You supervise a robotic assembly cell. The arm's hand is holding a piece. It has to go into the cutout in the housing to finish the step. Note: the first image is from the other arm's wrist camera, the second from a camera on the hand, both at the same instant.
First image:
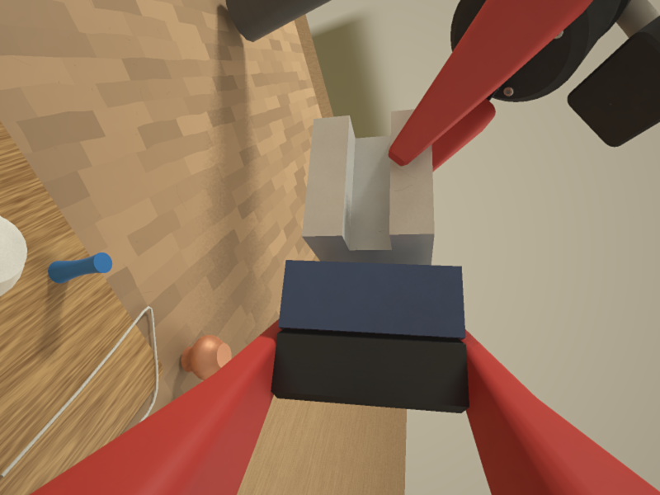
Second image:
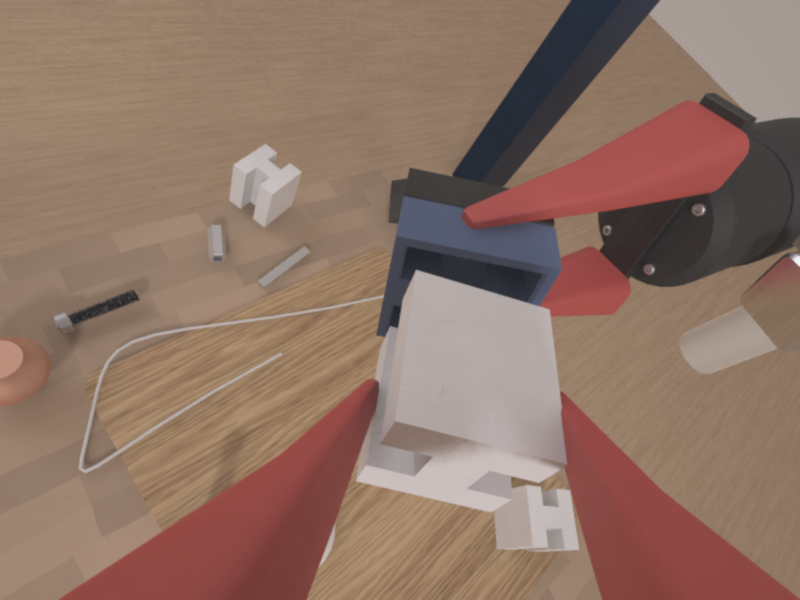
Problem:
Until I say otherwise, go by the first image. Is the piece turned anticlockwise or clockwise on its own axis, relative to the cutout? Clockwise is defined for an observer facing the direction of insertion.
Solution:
clockwise
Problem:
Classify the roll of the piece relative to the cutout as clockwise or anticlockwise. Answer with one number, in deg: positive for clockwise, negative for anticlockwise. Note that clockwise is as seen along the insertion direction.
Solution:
7.1
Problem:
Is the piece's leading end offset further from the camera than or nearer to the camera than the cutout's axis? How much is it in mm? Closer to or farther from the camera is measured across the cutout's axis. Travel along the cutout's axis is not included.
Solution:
0.2 mm nearer
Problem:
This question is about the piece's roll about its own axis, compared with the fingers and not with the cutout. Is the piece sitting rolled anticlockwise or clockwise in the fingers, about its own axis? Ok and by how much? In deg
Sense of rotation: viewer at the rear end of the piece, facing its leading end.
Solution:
20.9 degrees clockwise
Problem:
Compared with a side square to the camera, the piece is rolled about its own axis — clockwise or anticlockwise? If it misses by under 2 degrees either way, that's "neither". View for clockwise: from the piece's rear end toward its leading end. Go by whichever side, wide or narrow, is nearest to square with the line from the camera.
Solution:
clockwise
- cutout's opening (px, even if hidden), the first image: [370, 285]
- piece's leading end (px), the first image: [372, 257]
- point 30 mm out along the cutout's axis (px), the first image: [373, 206]
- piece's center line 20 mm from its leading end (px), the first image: [374, 206]
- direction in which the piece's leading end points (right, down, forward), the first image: [-0.07, 0.94, -0.34]
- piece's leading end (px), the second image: [457, 330]
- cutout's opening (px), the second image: [457, 306]
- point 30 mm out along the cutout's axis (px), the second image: [453, 385]
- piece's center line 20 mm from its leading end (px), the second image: [454, 385]
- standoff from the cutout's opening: 10.3 mm
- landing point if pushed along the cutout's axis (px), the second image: [458, 305]
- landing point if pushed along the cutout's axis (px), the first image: [371, 285]
